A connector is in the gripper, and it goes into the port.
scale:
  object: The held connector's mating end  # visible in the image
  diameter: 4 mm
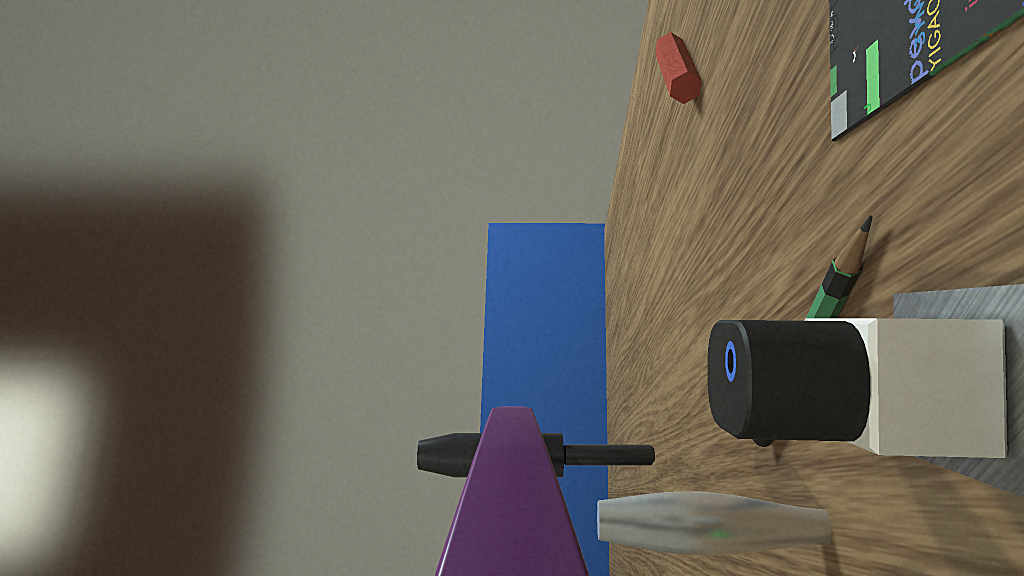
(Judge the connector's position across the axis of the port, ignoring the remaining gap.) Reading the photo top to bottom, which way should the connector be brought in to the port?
Toward the top
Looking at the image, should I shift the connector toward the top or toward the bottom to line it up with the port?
Shift it toward the top of the image.
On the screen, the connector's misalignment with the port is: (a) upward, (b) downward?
(b) downward
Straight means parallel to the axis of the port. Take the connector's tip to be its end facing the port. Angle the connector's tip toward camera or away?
toward
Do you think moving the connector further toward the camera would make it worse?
No
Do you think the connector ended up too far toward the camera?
No
